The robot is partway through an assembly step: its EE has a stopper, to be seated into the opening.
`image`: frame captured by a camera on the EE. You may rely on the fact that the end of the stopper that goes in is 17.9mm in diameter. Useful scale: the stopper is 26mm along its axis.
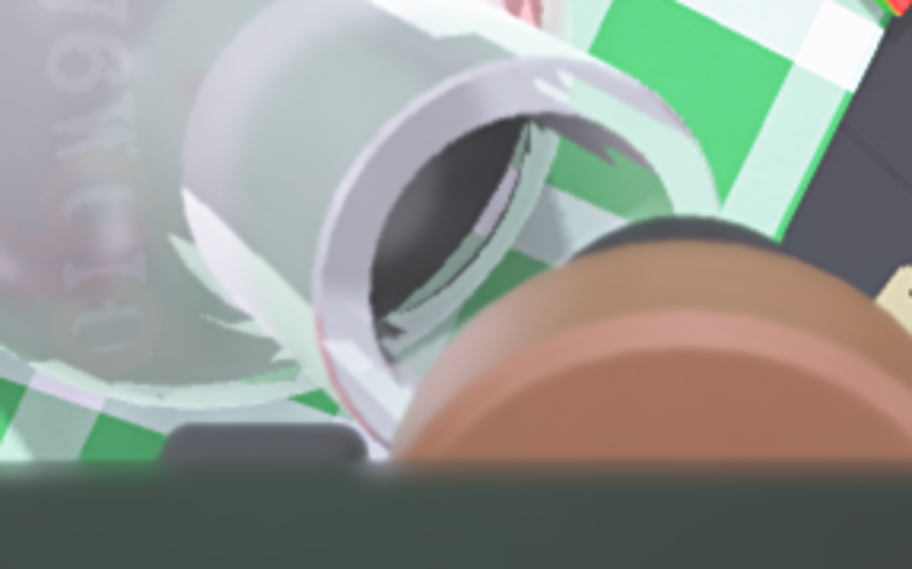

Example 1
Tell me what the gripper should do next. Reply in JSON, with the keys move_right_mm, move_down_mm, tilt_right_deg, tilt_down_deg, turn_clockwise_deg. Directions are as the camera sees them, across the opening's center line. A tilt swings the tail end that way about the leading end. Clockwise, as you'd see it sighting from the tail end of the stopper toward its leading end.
{"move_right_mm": 0.1, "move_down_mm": 1.0, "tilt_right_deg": 27, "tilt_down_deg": -1, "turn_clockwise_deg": 0}
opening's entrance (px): x=529, y=275
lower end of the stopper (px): x=684, y=370
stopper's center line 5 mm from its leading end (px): x=684, y=411
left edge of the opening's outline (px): x=369, y=300
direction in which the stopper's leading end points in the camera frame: [0.00, -0.32, 0.95]
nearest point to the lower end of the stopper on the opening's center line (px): x=686, y=389
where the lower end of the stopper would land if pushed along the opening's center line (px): x=527, y=258
